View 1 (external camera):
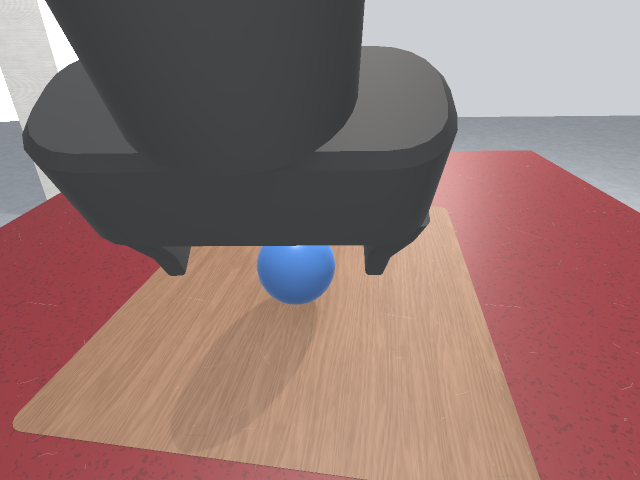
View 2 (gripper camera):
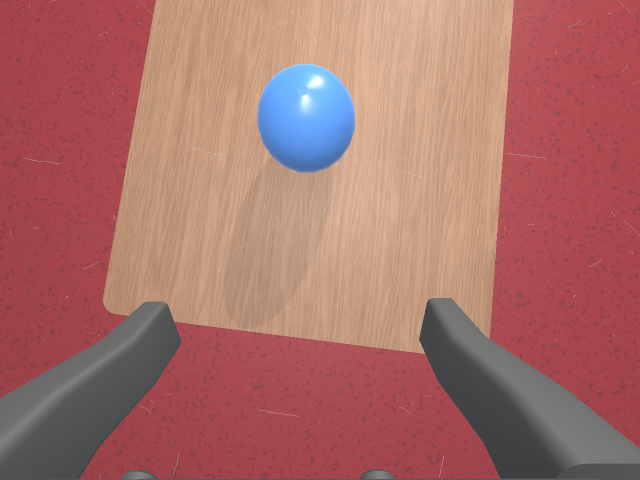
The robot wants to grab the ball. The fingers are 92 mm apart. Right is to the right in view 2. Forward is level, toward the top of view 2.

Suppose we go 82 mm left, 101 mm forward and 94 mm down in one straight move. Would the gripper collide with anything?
Yes.
